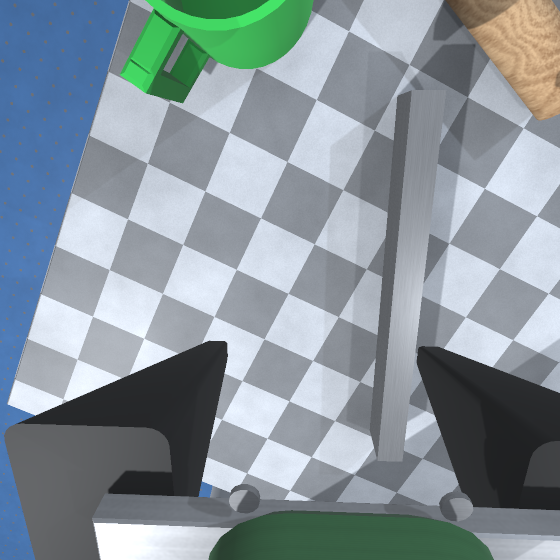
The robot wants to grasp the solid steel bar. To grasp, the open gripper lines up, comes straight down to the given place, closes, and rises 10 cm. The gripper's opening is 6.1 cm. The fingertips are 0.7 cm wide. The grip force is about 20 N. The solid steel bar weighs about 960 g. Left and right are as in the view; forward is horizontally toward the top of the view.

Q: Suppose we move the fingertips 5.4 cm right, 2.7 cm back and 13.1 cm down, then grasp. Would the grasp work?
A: Yes

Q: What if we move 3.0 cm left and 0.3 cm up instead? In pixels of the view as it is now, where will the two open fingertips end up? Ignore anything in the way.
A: (132, 353) and (324, 358)

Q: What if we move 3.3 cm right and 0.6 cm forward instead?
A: (330, 335) and (525, 340)

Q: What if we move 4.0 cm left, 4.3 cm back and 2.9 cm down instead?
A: (148, 403) and (290, 407)

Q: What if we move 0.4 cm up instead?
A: (225, 356) and (420, 361)

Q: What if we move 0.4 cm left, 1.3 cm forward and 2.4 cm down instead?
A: (225, 286) and (391, 290)

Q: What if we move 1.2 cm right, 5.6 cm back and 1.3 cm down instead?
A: (268, 460) and (423, 465)

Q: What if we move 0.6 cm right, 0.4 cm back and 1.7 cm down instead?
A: (251, 338) and (419, 342)

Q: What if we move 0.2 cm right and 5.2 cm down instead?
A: (250, 292) and (389, 295)
